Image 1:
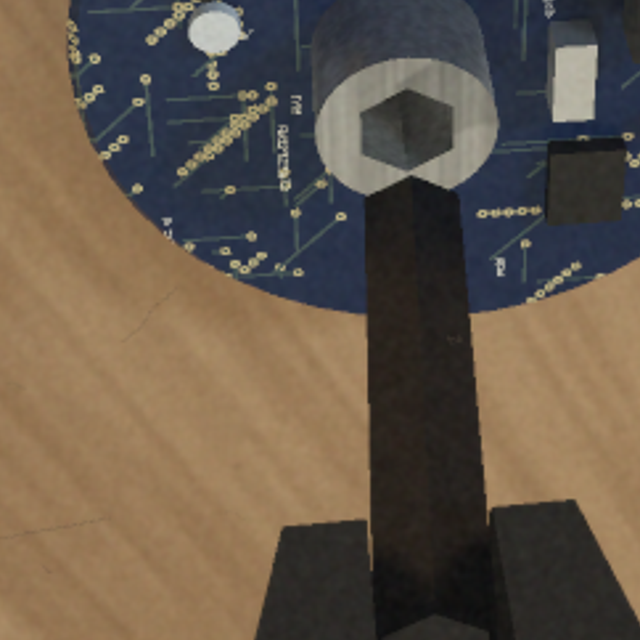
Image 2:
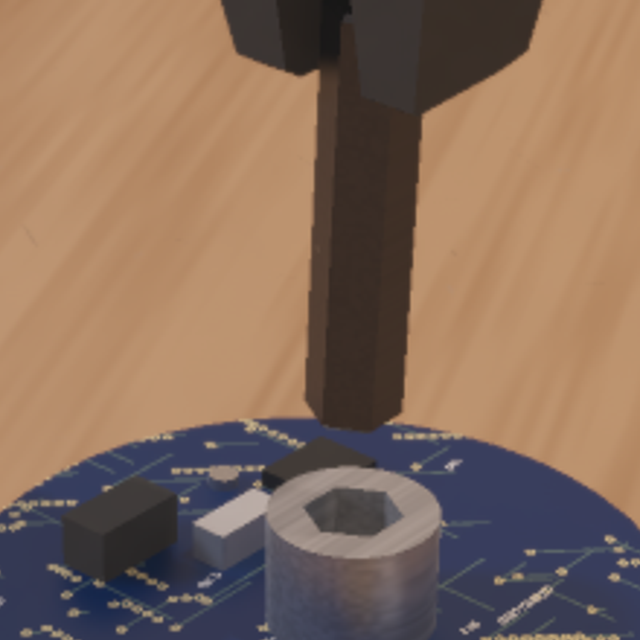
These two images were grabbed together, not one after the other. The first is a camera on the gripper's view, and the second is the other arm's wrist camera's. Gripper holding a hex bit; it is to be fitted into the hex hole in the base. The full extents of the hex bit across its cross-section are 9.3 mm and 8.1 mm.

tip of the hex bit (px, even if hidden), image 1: (411, 212)
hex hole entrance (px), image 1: (407, 130)
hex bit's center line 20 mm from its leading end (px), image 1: (421, 397)
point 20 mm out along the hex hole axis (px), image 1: (428, 294)
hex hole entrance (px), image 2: (353, 511)
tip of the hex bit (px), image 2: (353, 411)
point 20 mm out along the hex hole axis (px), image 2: (357, 326)
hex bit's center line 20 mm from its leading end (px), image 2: (363, 220)
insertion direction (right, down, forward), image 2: [-0.03, 0.82, 0.57]
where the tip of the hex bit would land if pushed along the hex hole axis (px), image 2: (350, 518)
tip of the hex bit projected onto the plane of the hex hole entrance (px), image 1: (400, 121)
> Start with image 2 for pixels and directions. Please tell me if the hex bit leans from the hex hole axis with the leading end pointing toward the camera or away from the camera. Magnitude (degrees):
away, 2.4°
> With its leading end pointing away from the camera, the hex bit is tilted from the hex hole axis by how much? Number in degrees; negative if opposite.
+2.4
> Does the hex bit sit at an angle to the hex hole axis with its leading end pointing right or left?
left
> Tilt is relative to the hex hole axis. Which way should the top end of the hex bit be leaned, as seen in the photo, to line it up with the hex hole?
Left
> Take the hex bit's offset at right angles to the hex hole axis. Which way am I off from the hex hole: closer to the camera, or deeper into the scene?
Closer to the camera.
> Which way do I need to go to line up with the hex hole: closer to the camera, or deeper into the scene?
Deeper into the scene.
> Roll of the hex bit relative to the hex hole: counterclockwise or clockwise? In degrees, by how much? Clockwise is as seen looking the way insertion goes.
counterclockwise, 0.9°
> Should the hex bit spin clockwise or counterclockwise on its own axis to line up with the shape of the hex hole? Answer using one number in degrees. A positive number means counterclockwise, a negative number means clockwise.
-0.9
